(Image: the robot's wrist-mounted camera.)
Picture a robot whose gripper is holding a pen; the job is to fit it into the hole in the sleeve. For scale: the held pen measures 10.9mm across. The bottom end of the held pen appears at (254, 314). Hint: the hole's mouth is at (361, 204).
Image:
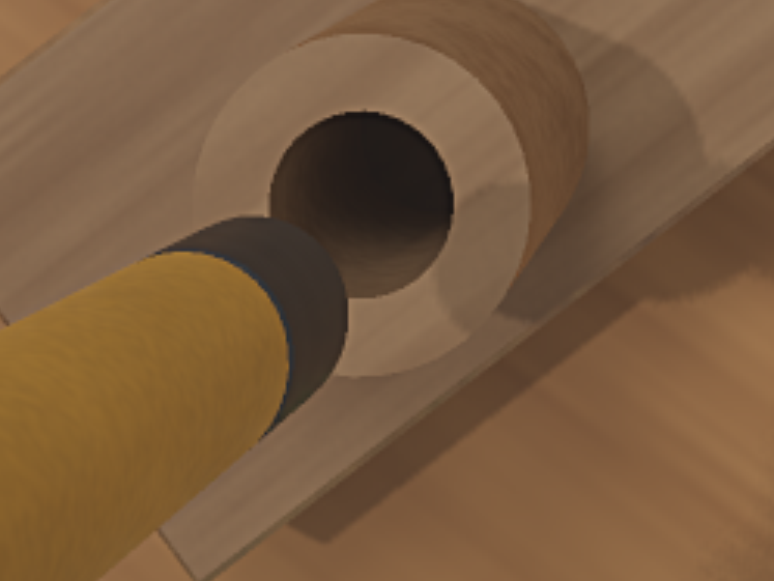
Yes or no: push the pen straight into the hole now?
No. Swing the pen's tail end 4.2 deg toward the bottom of the picture, pivoting on its leading end. Shift the pen 1 mm to the left. Then guide it straight in.
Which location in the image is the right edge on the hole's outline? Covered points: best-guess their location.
(453, 205)
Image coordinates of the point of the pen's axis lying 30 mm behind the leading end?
(66, 439)
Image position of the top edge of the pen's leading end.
(257, 232)
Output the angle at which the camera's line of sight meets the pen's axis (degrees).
17.5 deg
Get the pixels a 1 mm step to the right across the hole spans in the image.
14.9
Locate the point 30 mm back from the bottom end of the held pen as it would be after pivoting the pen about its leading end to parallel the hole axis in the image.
(64, 491)
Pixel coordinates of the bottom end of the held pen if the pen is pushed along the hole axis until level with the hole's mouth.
(372, 203)
